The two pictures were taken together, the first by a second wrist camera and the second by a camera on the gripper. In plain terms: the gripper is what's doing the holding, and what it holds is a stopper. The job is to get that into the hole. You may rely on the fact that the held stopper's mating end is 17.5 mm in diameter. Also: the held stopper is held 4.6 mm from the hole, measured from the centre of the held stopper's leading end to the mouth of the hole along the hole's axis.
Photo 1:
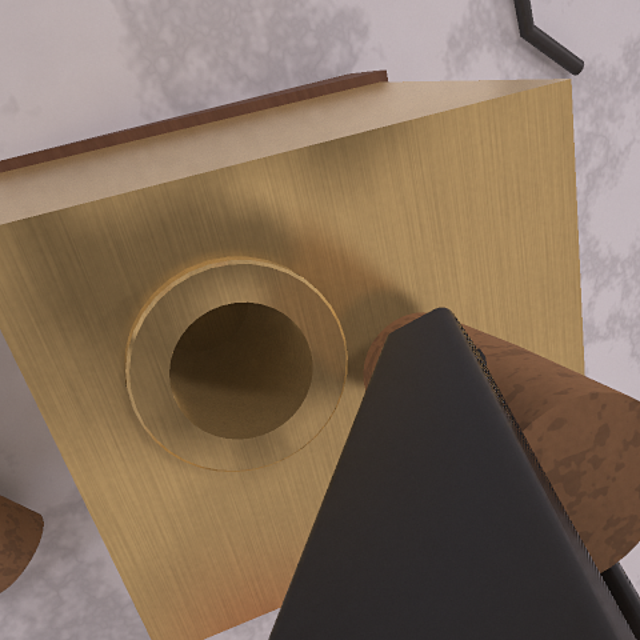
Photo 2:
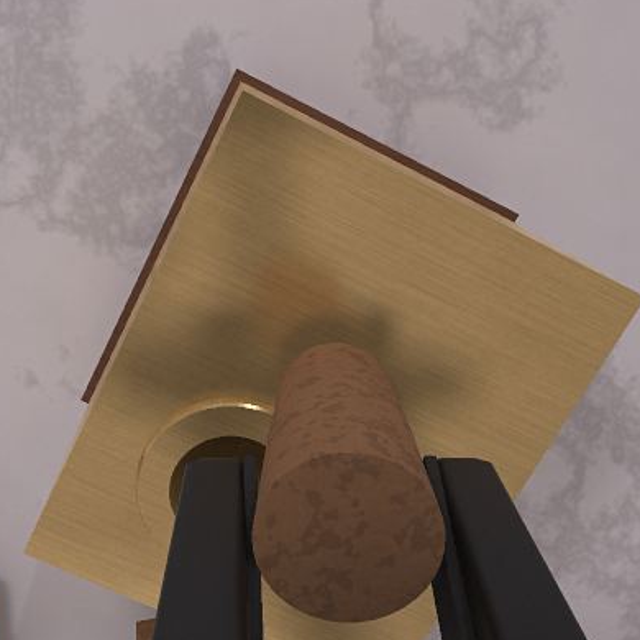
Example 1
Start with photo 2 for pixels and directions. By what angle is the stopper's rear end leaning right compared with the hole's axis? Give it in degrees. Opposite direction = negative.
-4.1
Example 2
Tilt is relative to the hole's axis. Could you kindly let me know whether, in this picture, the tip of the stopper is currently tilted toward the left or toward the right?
The tip is tilted toward the right.
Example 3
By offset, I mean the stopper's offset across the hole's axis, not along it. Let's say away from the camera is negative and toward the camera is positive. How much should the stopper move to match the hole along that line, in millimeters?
-15 mm
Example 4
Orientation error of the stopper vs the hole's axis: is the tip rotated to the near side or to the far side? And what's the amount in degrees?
0.0°
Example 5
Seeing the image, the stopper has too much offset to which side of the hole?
The right
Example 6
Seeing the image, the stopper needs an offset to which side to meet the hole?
The left
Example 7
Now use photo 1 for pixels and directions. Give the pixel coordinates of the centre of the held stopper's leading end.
[418, 369]
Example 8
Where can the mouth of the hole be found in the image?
[243, 373]
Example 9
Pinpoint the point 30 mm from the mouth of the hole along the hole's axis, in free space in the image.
[312, 478]
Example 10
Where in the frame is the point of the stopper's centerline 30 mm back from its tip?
[531, 456]
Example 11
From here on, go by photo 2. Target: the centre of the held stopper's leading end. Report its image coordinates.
[334, 395]
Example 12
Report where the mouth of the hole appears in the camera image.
[230, 492]
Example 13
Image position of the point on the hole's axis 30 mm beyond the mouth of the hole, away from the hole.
[228, 611]
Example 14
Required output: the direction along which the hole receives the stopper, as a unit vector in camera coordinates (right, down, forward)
[-0.01, -0.30, 0.95]
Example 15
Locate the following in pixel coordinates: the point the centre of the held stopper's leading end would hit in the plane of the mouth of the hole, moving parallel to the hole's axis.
[331, 384]
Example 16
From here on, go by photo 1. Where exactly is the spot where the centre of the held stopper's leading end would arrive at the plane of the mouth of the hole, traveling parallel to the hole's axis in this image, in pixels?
[404, 359]
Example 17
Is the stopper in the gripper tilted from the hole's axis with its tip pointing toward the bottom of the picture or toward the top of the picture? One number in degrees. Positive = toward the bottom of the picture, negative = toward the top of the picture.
3.0
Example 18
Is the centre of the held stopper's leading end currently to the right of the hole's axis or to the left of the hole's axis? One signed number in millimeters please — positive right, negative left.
22
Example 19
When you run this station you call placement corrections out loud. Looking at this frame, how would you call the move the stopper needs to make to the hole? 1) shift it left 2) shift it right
1
